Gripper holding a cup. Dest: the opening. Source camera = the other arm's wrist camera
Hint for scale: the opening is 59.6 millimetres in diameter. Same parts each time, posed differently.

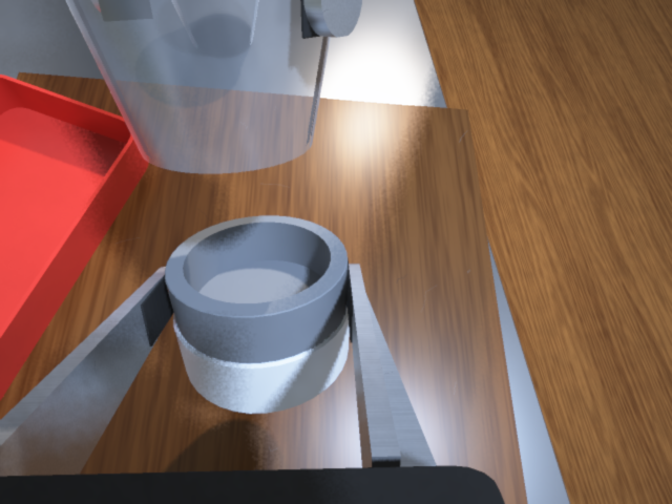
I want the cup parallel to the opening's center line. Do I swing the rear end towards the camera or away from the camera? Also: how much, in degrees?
0°
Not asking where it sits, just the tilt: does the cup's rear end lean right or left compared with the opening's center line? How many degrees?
0°
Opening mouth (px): [258, 256]
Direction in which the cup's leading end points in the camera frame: [-0.01, 0.83, 0.55]
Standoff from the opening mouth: 50.0 mm

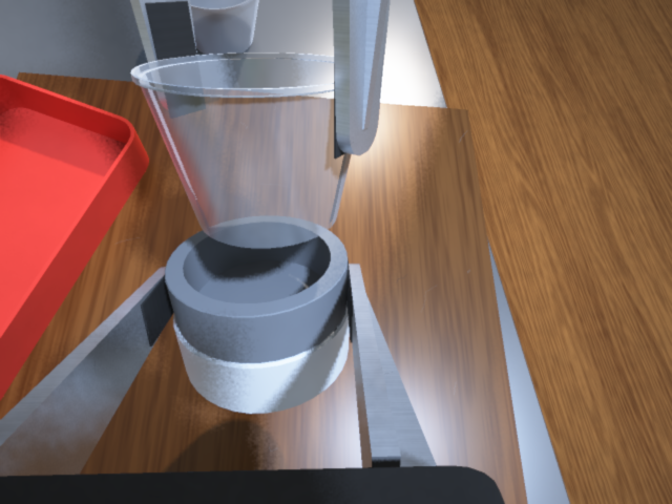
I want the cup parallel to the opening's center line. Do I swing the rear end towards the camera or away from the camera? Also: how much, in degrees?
Towards, 1°
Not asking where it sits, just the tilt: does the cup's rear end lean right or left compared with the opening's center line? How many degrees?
Right, 1°
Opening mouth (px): [258, 256]
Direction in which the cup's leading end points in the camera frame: [-0.01, 0.84, 0.54]
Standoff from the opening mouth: 16.1 mm
